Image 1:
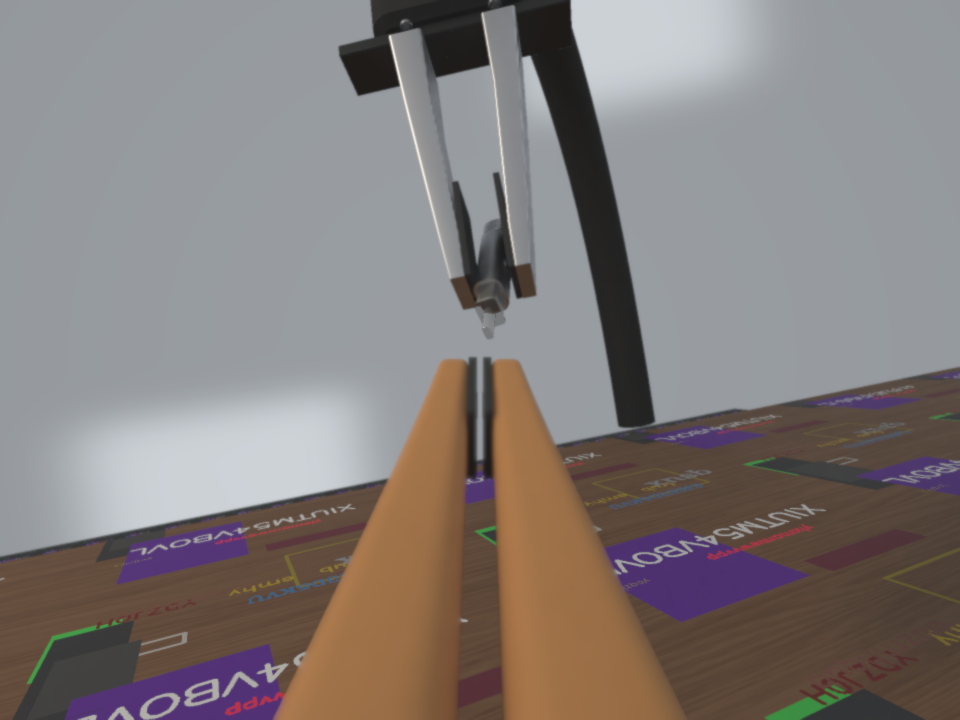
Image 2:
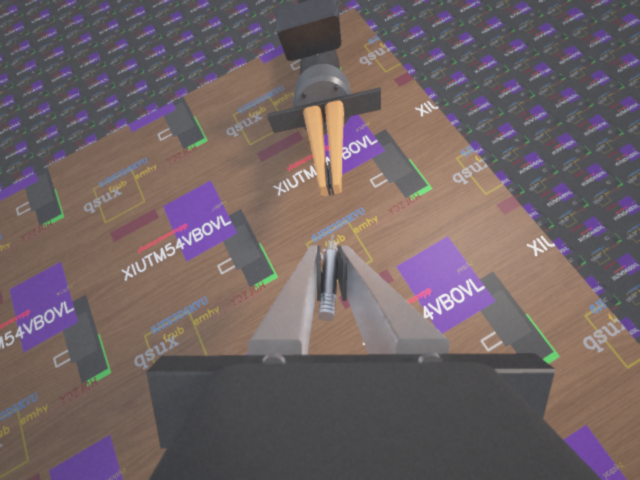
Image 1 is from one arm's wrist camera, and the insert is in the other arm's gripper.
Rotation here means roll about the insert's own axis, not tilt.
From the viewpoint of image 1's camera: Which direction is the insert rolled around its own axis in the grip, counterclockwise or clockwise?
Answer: Counterclockwise
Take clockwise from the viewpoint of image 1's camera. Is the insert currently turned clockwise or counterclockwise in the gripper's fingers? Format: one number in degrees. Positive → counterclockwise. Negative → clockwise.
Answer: 11.4
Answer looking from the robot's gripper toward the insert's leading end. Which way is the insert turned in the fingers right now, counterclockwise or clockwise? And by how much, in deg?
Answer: Clockwise, 11.4°
